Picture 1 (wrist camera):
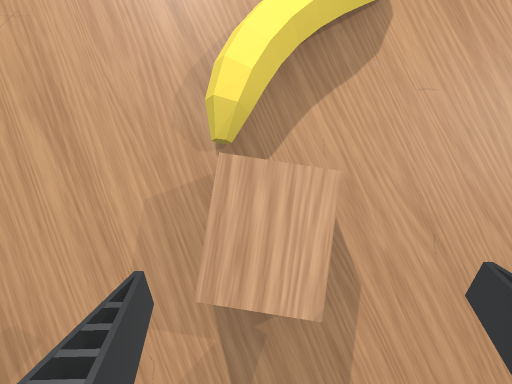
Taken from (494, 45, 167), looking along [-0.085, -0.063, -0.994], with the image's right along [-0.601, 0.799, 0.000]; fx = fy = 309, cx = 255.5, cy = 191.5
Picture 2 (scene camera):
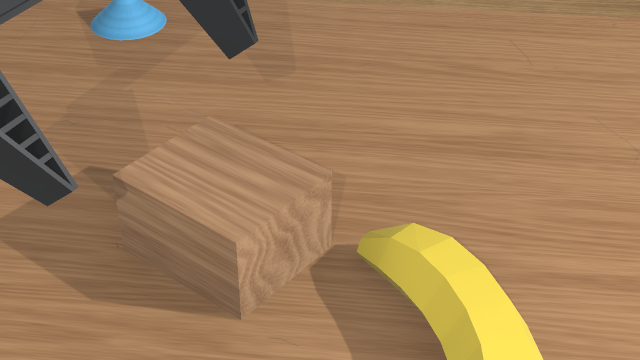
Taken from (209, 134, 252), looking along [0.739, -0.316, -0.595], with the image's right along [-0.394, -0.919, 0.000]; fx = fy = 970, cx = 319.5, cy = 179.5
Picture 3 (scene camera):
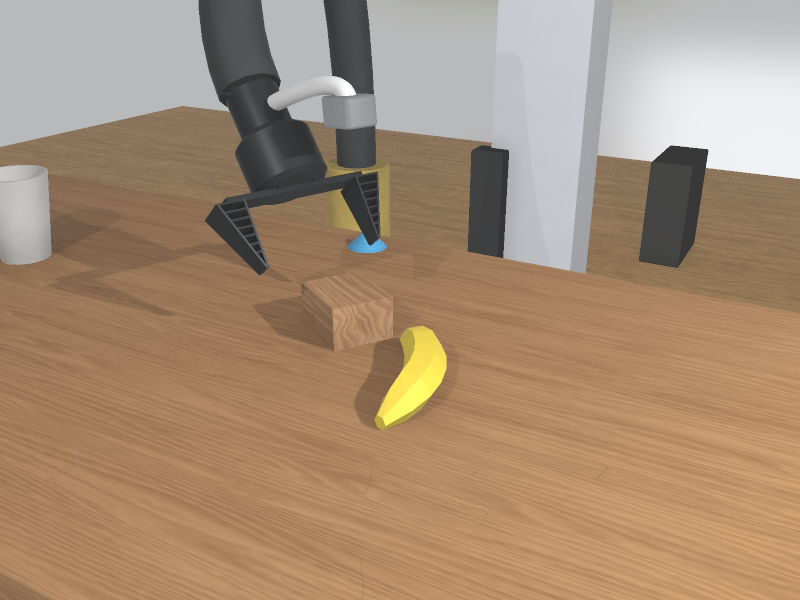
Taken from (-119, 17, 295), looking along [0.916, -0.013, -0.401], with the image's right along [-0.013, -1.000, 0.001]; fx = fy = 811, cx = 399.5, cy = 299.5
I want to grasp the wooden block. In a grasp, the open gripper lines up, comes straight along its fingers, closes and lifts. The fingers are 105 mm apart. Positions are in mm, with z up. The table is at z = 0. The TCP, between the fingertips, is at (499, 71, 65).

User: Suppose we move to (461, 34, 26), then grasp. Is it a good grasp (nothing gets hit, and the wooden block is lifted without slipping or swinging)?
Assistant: Yes

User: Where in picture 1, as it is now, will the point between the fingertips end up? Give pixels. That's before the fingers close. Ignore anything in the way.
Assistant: (279, 153)

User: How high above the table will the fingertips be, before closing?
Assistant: 26 mm

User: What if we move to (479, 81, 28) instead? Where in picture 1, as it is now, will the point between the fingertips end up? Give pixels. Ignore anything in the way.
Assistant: (339, 245)

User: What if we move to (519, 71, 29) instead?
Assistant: (269, 305)

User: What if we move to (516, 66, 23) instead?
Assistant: (264, 291)
